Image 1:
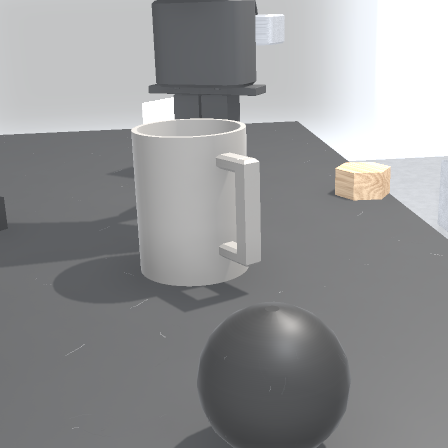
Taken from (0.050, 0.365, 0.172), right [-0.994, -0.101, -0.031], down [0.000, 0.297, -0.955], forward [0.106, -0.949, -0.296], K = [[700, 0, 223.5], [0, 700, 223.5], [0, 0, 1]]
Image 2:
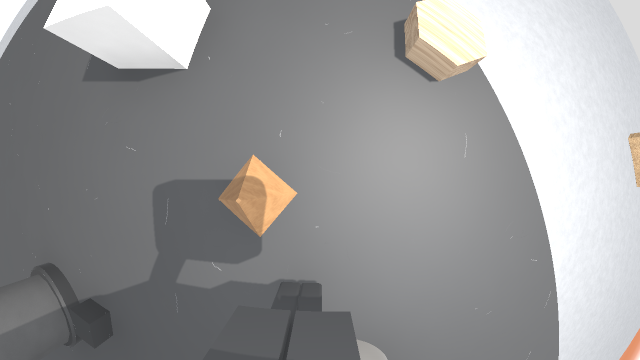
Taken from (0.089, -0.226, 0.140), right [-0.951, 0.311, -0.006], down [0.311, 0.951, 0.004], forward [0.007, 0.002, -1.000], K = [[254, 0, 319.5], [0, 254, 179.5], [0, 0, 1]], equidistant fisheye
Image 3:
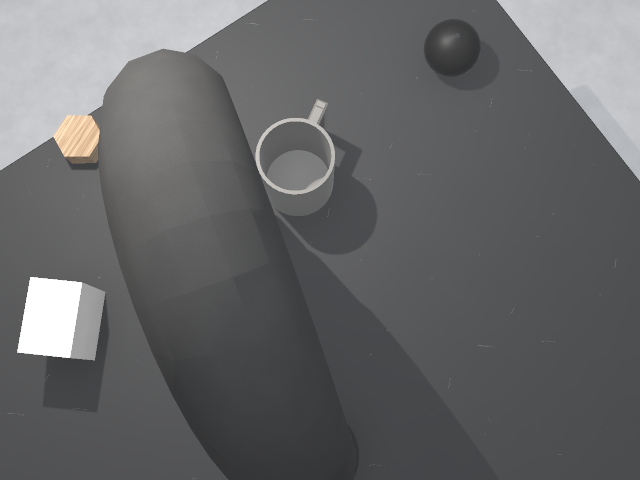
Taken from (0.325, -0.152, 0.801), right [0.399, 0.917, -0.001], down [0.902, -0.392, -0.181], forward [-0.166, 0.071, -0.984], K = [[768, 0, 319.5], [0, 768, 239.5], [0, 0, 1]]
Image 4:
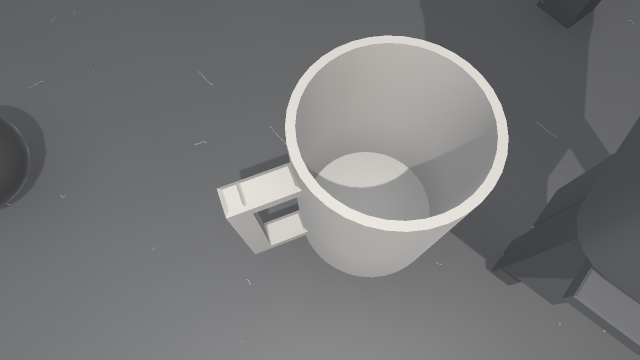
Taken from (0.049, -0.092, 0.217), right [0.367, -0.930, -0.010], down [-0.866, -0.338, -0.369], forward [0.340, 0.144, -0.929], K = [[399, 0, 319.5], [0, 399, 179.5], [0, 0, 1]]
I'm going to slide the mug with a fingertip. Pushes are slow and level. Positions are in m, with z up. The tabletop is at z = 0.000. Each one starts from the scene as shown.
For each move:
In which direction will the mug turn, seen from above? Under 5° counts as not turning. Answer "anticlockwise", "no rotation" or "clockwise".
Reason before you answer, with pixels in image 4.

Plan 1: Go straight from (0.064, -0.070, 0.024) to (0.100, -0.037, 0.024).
Center of mass: (363, 186)
Path: (291, 287) to (260, 198)
Looking along the push, its line passes 0.048 m left of the center of mass.
Pushing on the left turns it clockwise.
Answer: clockwise

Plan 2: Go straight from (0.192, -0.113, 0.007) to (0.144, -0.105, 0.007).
Center of mass: (363, 186)
Path: (442, 115) to (405, 180)
Looking along the push, its line passes 0.015 m left of the center of mass.
Pushing on the left turns it clockwise.
Answer: clockwise
